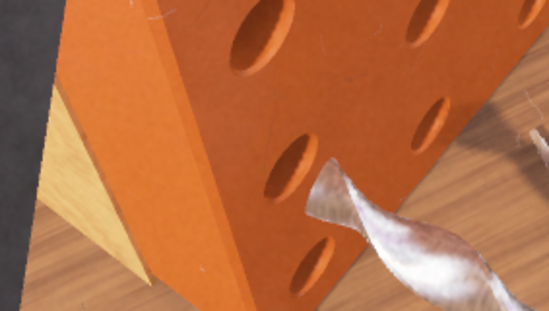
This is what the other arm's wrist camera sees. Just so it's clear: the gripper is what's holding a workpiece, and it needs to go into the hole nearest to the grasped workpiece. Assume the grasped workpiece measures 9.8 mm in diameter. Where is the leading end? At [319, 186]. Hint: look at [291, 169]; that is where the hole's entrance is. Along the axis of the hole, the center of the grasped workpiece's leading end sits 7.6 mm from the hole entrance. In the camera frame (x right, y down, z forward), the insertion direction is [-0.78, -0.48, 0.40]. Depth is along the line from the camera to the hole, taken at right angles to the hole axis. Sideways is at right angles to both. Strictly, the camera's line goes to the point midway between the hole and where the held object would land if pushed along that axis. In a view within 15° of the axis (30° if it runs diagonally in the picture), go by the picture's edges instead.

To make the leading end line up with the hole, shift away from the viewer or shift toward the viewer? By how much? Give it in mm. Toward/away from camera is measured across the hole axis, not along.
6.2 mm away
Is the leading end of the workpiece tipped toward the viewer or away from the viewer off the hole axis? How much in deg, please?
0 deg
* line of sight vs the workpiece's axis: 69 deg
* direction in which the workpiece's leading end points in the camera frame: [-0.79, -0.48, 0.40]
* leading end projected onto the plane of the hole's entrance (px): [278, 158]
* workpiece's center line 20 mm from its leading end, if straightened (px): [434, 263]
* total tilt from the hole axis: 0 deg
